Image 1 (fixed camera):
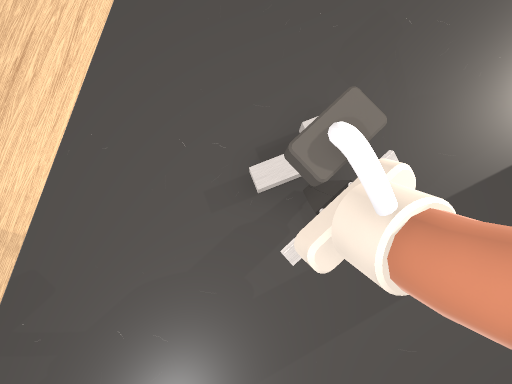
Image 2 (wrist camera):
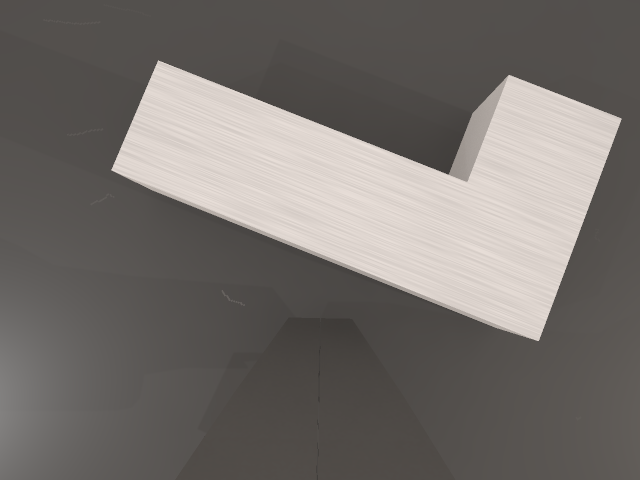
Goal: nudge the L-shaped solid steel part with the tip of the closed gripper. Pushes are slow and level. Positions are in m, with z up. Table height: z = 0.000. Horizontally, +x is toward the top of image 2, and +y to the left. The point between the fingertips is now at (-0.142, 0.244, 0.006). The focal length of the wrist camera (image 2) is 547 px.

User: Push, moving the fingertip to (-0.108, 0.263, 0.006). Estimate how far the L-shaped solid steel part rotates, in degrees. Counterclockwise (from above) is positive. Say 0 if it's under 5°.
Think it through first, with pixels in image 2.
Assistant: The push goes from (319, 339) to (241, 196).
In image 2, it goes mostly up.
The center of mass is at (379, 197). Projected to the push's height, it's at (376, 201).
The push's line passes left of the center of mass.
Pushing up, left of the center of mass, turns it clockwise.
Answer: -15
